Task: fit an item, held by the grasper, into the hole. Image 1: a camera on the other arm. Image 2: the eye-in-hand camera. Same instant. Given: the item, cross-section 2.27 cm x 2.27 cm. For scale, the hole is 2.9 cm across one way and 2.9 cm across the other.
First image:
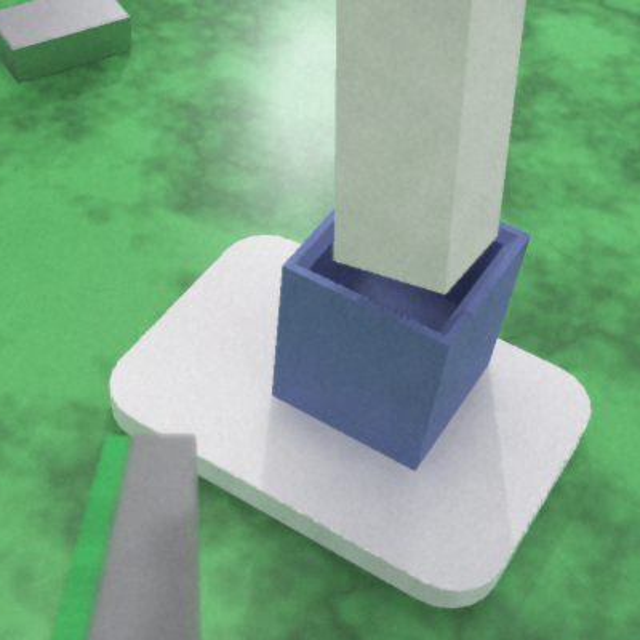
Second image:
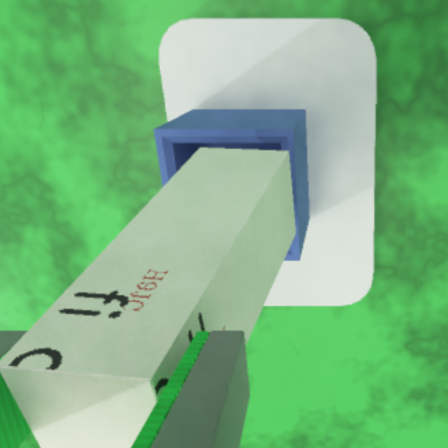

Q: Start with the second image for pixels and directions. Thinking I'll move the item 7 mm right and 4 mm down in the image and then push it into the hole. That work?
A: Not yet. That move goes the wrong way. Tilt the item's rear end 8 degrees right and 10 degrees up in the image, pivoting on its tip. Move the item 7 mm left and 4 mm down in the image. Then push it straight in.

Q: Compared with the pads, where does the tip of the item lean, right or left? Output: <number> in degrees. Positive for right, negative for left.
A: 8
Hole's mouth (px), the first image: [408, 249]
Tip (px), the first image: [416, 249]
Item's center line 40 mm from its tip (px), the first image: [430, 38]
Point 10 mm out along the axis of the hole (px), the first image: [416, 211]
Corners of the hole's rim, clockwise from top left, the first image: [380, 181], [506, 237], [440, 325], [308, 262]
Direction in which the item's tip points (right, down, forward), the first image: [0.04, 0.75, 0.65]
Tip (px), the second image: [250, 191]
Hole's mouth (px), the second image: [230, 198]
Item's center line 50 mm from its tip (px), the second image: [177, 303]
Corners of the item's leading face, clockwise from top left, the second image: [200, 147], [289, 150], [296, 232], [215, 228]
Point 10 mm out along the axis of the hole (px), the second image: [223, 208]
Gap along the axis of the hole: 8 mm
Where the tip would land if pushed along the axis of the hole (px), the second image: [254, 184]
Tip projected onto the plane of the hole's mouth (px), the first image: [410, 278]

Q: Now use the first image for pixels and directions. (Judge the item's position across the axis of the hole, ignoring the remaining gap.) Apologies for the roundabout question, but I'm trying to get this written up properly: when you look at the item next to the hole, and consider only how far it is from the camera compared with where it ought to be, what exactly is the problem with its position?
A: It's too close to the camera

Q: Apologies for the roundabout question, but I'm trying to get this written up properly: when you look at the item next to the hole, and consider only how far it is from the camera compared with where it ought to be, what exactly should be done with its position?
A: Move it farther from the camera

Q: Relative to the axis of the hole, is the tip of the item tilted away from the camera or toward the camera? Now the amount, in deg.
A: Toward, 11 degrees

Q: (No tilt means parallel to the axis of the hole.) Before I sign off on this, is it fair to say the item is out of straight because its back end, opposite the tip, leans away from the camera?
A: Yes
